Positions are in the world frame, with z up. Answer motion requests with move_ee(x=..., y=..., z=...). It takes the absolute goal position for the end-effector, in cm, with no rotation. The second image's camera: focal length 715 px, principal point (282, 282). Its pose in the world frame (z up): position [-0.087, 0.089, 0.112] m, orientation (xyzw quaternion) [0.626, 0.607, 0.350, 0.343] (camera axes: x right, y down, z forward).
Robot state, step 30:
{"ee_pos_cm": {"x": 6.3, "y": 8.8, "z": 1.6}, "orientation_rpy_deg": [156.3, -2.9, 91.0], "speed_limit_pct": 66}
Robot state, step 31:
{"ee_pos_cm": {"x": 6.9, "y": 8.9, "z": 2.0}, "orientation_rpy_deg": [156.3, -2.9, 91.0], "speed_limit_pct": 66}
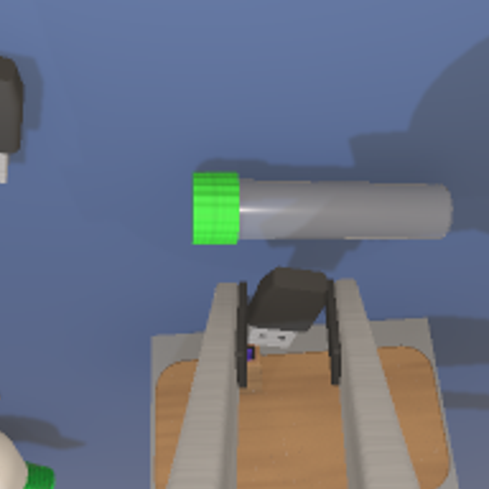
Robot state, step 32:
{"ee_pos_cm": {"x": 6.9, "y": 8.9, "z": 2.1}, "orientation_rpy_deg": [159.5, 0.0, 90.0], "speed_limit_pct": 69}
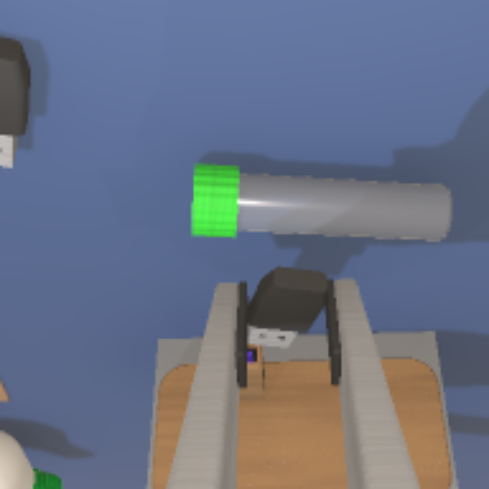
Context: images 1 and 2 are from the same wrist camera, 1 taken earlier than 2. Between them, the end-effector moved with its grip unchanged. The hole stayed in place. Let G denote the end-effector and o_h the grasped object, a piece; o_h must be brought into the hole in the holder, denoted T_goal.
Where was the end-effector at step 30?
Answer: {"x": 6.3, "y": 8.8, "z": 1.6}
